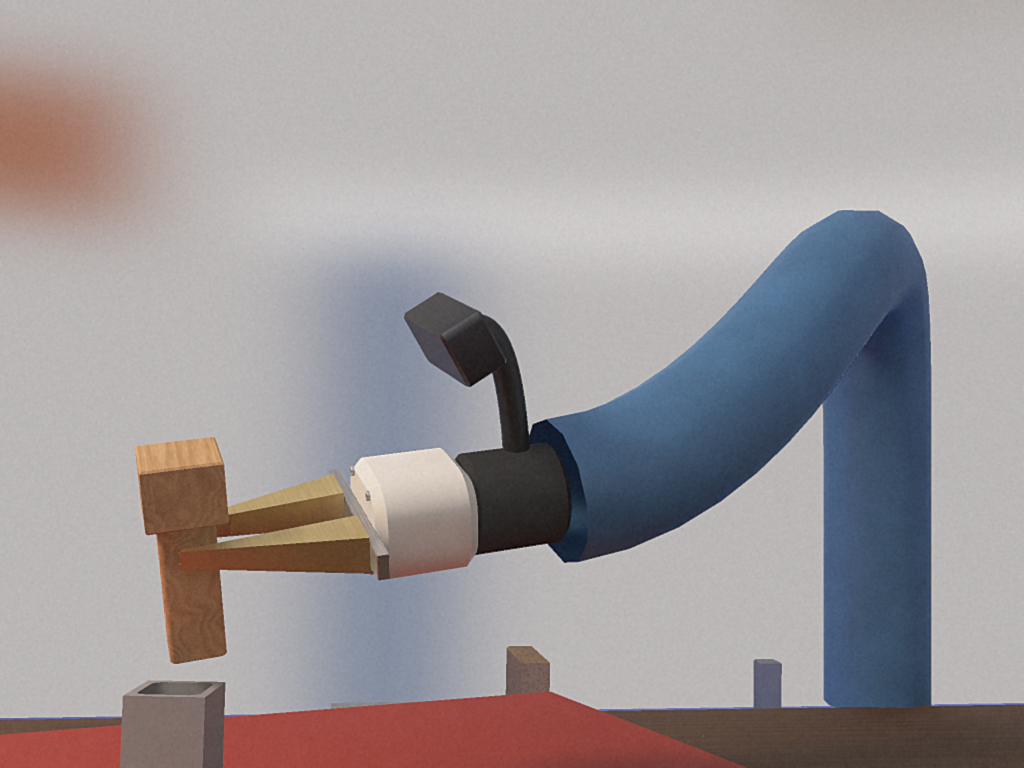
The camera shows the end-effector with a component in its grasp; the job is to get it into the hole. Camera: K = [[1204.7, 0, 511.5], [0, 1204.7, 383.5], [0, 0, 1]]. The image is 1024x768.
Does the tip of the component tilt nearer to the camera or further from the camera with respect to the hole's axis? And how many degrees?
20° further

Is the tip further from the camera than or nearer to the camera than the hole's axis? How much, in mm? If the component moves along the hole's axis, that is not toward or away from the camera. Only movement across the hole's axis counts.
Hard to tell from this view: somewhere between 13.0 mm further and 23.0 mm further. I'd look again from closer, or from another side.

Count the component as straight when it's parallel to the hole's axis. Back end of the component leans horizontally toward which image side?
Left

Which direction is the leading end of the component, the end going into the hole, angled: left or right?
right

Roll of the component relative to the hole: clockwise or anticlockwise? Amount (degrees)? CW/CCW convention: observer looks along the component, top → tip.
20° anticlockwise

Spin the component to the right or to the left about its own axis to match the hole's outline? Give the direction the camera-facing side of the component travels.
left
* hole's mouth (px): [175, 688]
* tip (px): [196, 647]
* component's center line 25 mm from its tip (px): [192, 600]
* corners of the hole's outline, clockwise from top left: [134, 694], [154, 681], [215, 683], [198, 695]
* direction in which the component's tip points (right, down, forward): [0.01, 0.95, 0.30]
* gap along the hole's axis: 16.4 mm
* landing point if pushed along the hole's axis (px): [195, 682]
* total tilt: 21°
